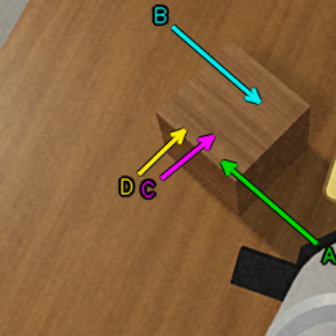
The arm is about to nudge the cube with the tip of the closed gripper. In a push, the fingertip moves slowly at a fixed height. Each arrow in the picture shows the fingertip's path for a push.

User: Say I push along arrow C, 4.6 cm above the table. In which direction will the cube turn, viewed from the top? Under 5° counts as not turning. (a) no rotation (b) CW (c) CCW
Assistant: a
